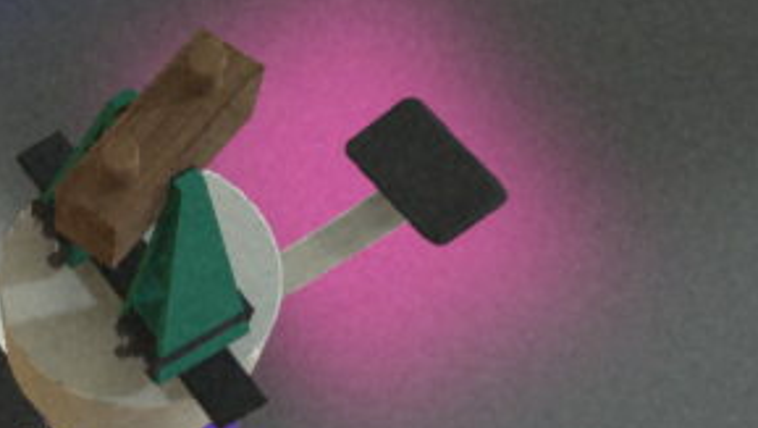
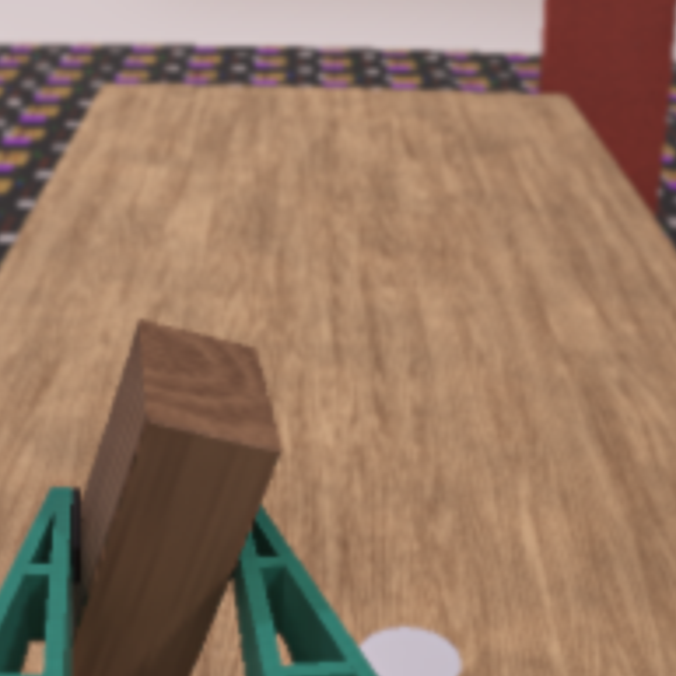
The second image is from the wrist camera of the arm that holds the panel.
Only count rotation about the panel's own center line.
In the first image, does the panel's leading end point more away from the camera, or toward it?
toward
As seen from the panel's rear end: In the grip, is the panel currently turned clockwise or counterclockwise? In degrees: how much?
17.2 degrees clockwise
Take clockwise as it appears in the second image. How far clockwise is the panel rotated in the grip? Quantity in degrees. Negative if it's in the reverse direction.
17.2
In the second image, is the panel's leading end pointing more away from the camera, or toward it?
away
